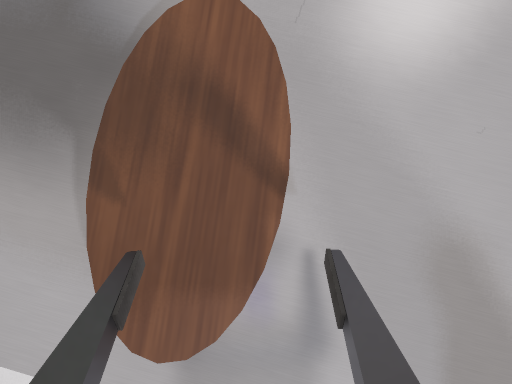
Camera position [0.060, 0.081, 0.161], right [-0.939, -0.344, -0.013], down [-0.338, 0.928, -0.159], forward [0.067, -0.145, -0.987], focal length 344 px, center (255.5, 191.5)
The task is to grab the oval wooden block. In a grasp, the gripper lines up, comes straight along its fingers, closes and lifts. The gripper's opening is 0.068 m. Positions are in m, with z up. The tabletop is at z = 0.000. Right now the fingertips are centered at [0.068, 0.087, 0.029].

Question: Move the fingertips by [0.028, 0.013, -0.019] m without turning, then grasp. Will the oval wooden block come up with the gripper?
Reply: No.
